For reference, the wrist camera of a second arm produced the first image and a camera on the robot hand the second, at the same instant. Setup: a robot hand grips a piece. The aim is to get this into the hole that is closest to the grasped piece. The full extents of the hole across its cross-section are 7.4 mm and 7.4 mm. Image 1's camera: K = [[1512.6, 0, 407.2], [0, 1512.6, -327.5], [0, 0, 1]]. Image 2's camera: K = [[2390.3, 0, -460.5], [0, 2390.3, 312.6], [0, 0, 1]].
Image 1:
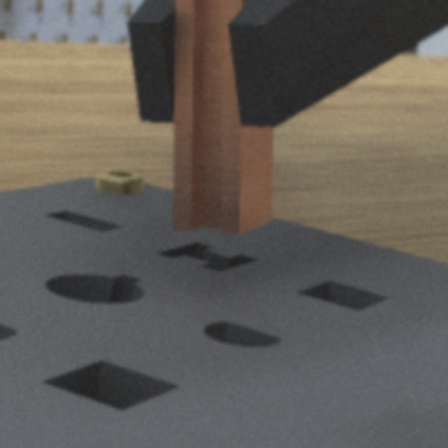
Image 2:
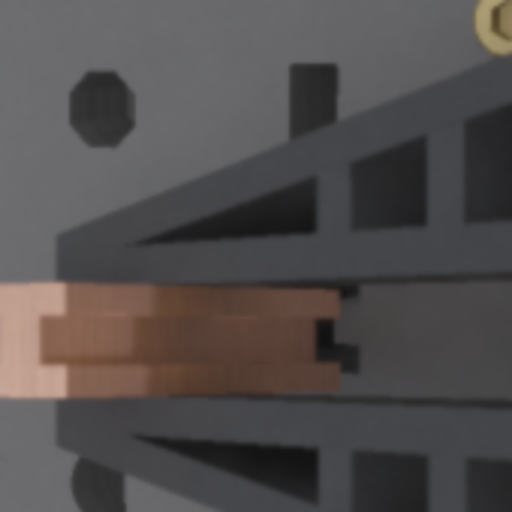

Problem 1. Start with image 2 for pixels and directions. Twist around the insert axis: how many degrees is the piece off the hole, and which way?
5°, counterclockwise
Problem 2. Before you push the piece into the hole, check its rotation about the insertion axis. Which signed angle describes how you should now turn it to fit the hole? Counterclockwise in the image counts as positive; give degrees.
-5°
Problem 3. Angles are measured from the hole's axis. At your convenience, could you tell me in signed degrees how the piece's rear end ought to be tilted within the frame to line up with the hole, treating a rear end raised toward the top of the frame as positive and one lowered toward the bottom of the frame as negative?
-9°
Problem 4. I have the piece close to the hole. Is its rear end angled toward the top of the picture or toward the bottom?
Top
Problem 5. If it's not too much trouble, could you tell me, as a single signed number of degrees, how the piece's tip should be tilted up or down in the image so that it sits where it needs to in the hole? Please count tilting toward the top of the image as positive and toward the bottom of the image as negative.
+9°
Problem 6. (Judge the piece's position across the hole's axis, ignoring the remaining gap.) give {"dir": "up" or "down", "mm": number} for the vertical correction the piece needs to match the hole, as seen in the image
{"dir": "up", "mm": 1.0}
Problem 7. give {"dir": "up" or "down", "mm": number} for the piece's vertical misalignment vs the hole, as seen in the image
{"dir": "down", "mm": 1.0}
